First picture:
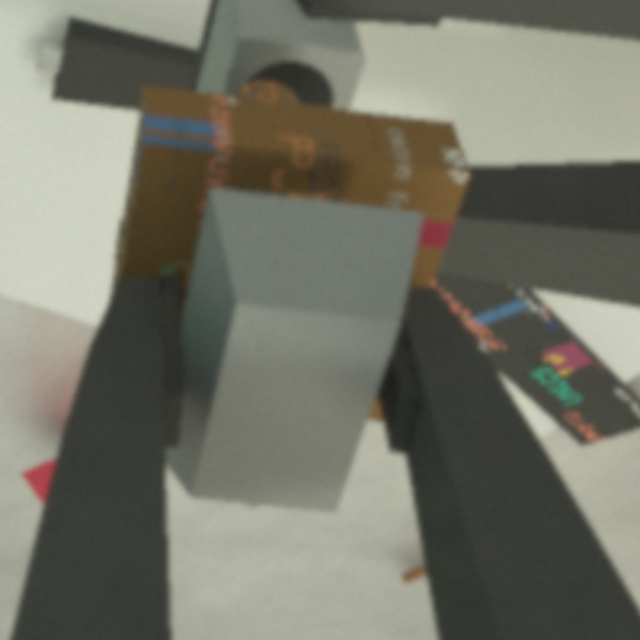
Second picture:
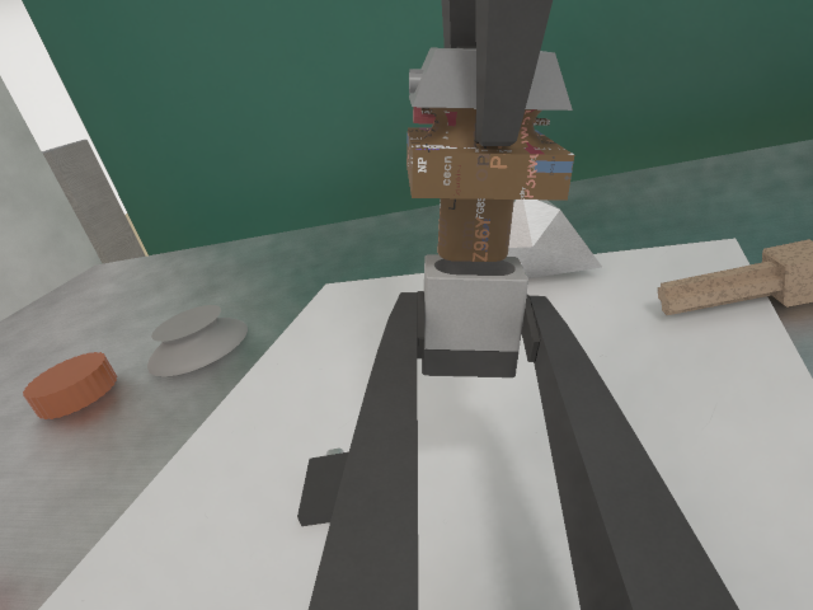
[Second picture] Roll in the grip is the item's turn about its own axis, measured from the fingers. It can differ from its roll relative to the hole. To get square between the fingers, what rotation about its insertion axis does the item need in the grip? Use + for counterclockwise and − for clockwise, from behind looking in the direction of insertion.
6°
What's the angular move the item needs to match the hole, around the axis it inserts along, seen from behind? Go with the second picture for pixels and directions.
3 degrees clockwise
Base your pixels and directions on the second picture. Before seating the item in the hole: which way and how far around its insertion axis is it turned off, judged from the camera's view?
counterclockwise 3°
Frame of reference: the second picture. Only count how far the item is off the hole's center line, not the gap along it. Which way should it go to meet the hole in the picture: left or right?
Right
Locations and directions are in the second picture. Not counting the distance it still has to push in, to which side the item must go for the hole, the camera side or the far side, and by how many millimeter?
To the camera side, 3.5 mm.
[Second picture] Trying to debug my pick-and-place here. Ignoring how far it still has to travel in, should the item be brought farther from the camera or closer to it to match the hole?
Closer
